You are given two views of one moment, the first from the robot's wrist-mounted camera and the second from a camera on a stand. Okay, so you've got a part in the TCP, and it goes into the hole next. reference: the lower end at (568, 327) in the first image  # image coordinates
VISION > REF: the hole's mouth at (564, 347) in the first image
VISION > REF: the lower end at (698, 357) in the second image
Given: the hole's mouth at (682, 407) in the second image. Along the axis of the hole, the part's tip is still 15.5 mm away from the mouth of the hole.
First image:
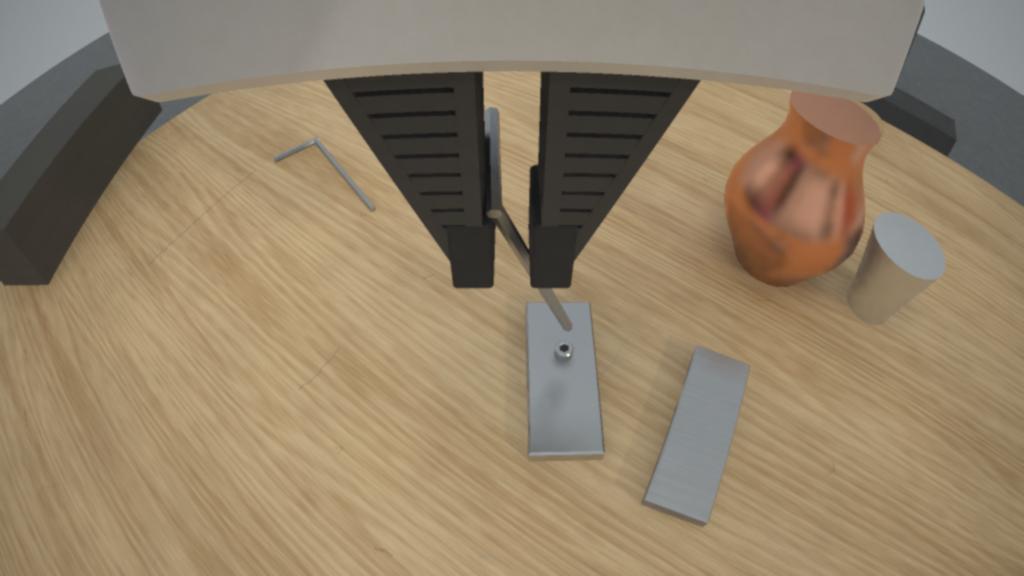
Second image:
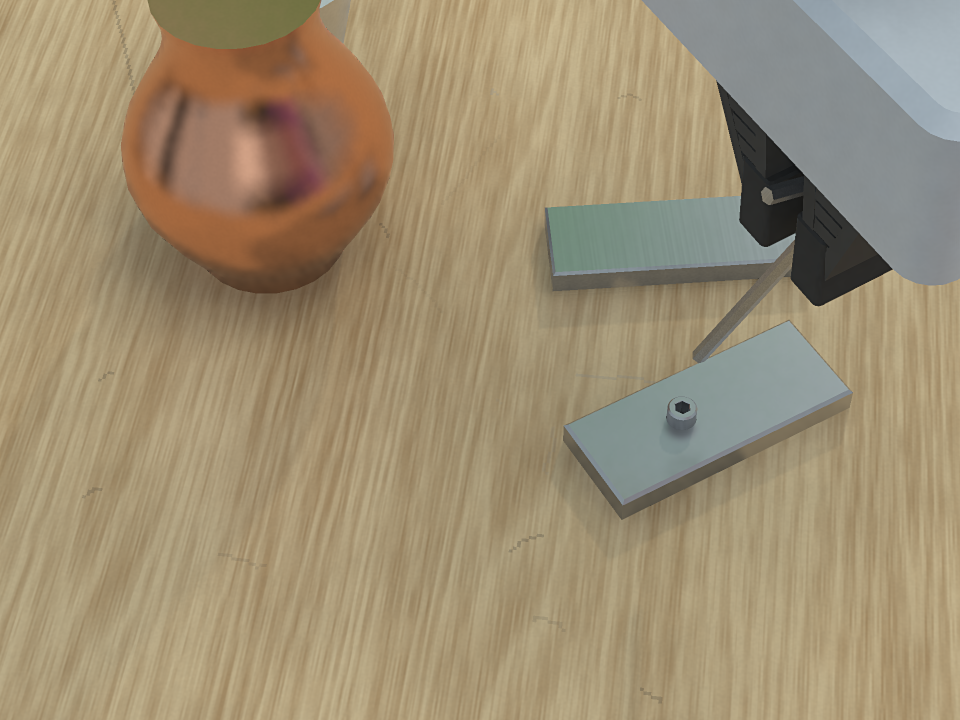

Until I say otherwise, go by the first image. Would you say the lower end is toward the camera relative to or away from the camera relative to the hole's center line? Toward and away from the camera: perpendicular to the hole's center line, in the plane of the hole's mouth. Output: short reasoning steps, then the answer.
The first image: lower end at (568, 327), hole at (564, 347)
The second image: lower end at (698, 357), hole at (682, 407)
Let g be the gap along the axis, d the offset away from the first image's camera, and s the offset to the right in the first image
s ≈ 0.3 mm
In the first image it looks 6.4 mm out along the axis: 0.54 g + 0.84 d = 6.4
In the second image it looks 10.5 mm out along the axis: 0.61 g - 0.38 d + 0.7 s = 10.5
Solving: g = 15.4 mm, d = -2.3 mm
Final answer: toward

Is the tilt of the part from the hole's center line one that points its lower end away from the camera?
yes

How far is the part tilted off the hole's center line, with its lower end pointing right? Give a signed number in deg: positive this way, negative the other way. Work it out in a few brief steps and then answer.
Lower end at (568, 327)
50 mm back along its center line: (523, 254)
If it were straight, that would be at (585, 205)
The difference has a component of 53.2 px left
At about 4.41 px/mm, that's 53.2 / 4.41 = 12.1 mm
Its rear end leans asin(12.1 / 50) = 14° that way, so its lower end points right
Final answer: 14

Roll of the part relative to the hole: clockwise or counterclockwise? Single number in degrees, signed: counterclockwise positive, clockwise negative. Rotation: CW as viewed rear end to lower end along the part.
0
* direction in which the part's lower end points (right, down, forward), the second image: [-0.34, 0.47, 0.82]
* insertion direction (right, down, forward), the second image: [0.02, 0.62, 0.79]
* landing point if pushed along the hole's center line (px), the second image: (692, 403)
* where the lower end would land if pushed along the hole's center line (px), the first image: (564, 353)
